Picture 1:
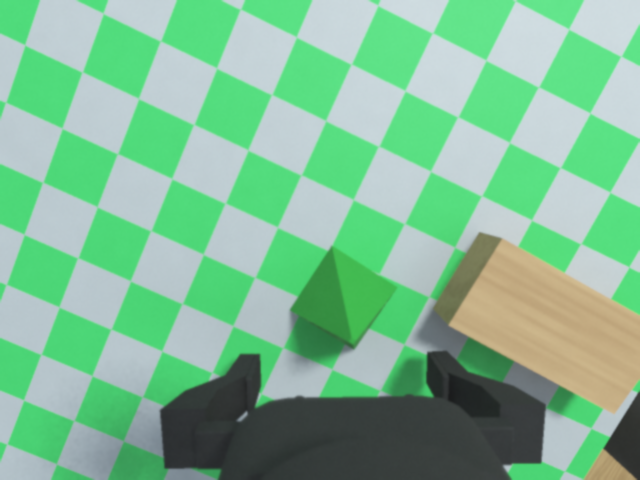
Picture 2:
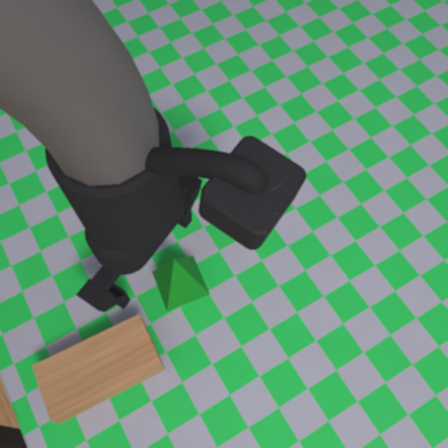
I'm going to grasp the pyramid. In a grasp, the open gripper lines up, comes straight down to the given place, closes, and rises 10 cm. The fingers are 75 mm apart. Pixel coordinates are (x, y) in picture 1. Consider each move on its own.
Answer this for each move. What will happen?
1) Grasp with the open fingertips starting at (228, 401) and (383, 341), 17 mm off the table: A finger catches its edge, and pushes it aside.
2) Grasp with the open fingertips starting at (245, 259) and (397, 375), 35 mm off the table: It's held firmly, and lifts cleanly.
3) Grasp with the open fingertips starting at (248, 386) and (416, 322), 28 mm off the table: It slips out as the fingers close.
